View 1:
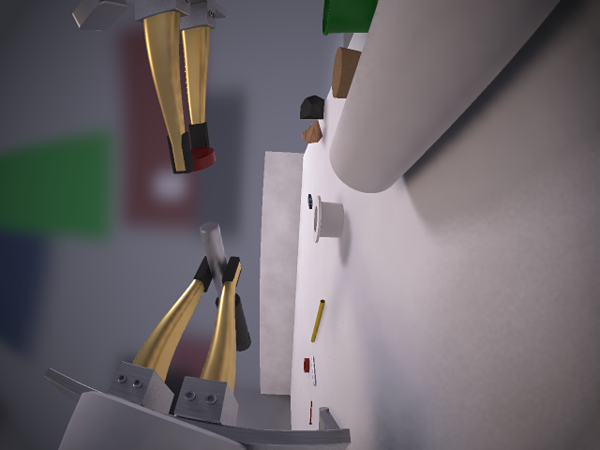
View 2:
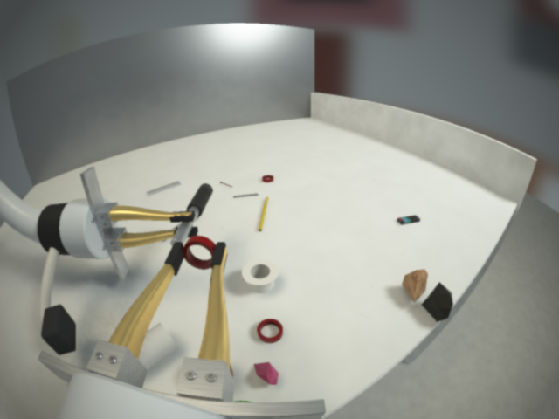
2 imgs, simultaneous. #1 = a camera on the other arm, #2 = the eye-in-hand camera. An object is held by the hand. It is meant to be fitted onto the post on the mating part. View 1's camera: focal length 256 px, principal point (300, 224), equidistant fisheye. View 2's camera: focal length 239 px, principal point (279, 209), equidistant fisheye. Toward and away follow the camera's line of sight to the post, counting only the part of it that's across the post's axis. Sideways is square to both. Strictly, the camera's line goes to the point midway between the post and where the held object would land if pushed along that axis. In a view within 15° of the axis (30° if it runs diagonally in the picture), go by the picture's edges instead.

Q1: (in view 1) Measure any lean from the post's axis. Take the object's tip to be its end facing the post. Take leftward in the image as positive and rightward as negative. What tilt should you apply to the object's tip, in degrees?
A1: 3°
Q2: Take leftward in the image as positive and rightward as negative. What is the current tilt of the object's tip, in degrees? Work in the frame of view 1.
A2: -3°
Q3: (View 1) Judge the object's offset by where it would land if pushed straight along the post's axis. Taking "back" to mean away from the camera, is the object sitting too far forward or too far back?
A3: too far back
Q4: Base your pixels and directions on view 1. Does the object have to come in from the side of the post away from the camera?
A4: Yes
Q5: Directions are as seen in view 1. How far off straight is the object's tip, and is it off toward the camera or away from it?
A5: 3°, away from the camera
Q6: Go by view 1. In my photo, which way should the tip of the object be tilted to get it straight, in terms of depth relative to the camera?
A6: Toward the camera
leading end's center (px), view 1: (196, 164)
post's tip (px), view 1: (209, 226)
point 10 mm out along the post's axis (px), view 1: (205, 210)
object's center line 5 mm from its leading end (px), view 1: (195, 157)
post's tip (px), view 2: (176, 244)
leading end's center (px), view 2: (201, 249)
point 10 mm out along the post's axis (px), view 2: (172, 252)
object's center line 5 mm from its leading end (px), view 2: (199, 254)
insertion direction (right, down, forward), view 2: [-0.04, -0.47, 0.88]
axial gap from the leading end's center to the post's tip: 25.6 mm
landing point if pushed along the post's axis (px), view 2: (209, 230)
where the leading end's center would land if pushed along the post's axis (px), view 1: (203, 200)
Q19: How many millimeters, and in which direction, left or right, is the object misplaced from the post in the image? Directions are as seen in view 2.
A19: 19.9 mm, right
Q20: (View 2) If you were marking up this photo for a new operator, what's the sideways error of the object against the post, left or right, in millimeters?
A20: Right, 19.9 mm
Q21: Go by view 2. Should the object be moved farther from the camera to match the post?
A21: Yes
